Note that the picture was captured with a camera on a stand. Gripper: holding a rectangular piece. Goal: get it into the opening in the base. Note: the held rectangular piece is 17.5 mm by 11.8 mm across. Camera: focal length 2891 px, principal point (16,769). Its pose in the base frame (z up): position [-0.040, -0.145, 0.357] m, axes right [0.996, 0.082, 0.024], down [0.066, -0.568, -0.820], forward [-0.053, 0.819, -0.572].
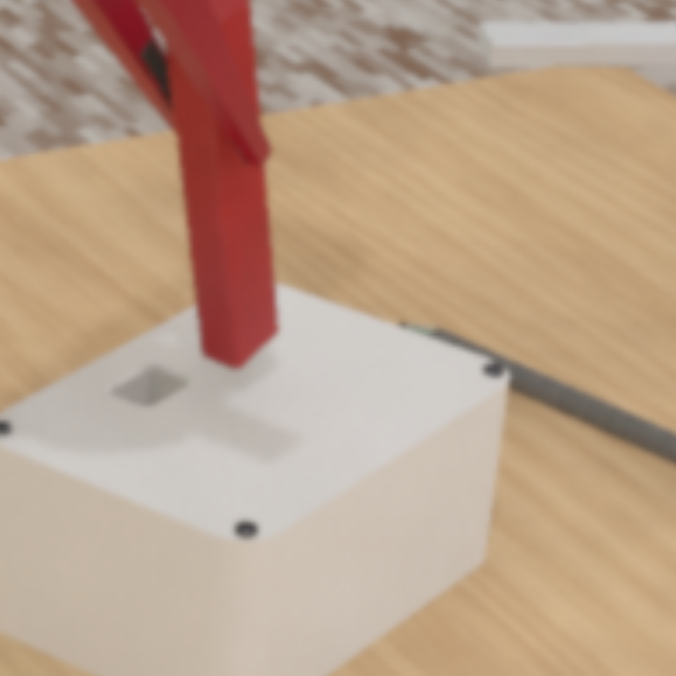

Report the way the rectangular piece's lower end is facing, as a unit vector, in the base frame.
[0.14, 0.26, -0.96]
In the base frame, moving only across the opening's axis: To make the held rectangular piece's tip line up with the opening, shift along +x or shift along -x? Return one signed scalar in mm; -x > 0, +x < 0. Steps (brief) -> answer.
Move right ≈ -20.1 mm, along [1.00, 0.00, 0.00]
Move farther from the camera ≈ -4.4 mm, along [0.00, 1.00, 0.00]
x: -20.1 × 1.0 + -4.4 × 0.0 = -20.1 mm
Answer: +20.1
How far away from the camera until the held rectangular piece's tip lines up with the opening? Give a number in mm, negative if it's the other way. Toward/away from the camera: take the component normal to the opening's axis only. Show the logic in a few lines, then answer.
Lower end at (240,341), opening at (149,384)
Gap along the axis ≈ 10.2 mm
Pushed straight in, it lands at (237,381)
Its miss has a component of 8.8 px farther from the camera
Scale that way ≈ 1.99 px/mm
Offset = 8.8 / 1.99 = 4.4 mm
Answer: -4.4
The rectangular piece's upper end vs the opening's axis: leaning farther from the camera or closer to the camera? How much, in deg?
Closer, 15°
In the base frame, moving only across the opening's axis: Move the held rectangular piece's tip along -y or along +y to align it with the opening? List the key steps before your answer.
Move right ≈ -20.1 mm, along [1.00, 0.00, 0.00]
Move farther from the camera ≈ -4.4 mm, along [0.00, 1.00, 0.00]
y: -20.1 × 0.0 + -4.4 × 1.0 = -4.4 mm
Answer: -y
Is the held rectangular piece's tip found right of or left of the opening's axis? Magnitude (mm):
Right, 20.1 mm
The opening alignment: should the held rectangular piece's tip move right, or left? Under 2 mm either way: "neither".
Left
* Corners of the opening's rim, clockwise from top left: (105,389), (152,363), (193,379), (147,406)
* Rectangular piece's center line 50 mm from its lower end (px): (222,166)
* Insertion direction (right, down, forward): [-0.02, 0.82, 0.57]
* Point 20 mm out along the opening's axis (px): (154,305)
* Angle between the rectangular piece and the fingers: 22°
